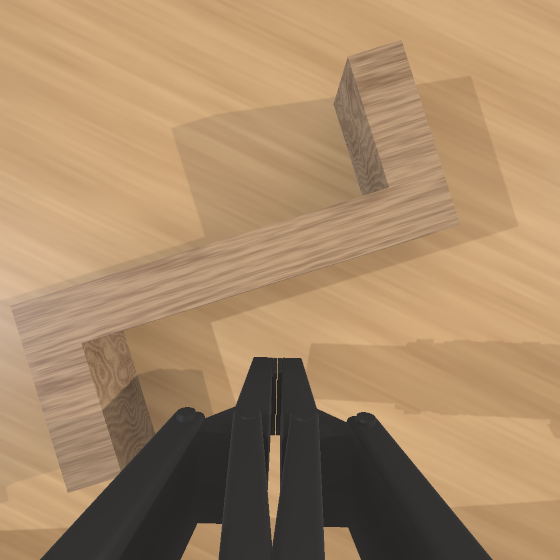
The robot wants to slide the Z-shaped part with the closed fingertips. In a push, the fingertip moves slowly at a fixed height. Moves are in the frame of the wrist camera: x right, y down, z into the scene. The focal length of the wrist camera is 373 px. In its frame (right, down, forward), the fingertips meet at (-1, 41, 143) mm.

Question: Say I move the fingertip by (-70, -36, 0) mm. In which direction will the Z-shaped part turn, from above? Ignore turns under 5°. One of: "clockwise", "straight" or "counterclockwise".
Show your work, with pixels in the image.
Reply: The push goes from (276, 387) to (92, 291).
In the image, it goes mostly left.
The center of mass is at (240, 267).
The push's line passes below the center of mass.
Pushing left, below the center of mass, turns it clockwise.
Answer: clockwise
